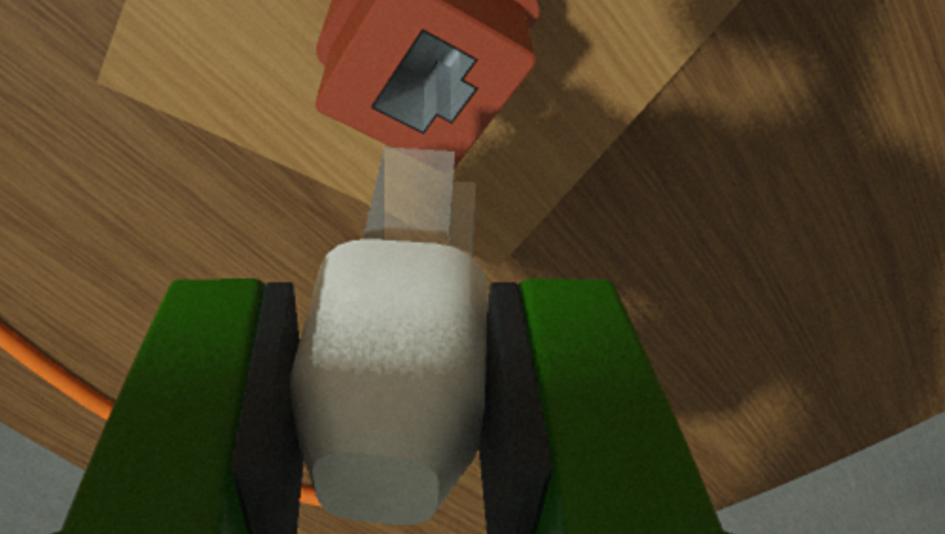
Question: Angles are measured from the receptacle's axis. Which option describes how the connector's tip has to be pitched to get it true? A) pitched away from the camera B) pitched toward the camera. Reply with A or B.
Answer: B
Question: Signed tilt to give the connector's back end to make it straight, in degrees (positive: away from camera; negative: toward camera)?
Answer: +2°
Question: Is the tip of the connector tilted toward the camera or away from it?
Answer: away
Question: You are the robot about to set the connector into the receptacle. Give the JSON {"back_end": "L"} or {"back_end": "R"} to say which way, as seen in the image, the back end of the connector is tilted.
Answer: {"back_end": "L"}
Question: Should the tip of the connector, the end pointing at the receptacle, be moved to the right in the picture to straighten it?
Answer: No
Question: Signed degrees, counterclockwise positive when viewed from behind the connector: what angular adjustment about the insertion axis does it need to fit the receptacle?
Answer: -30
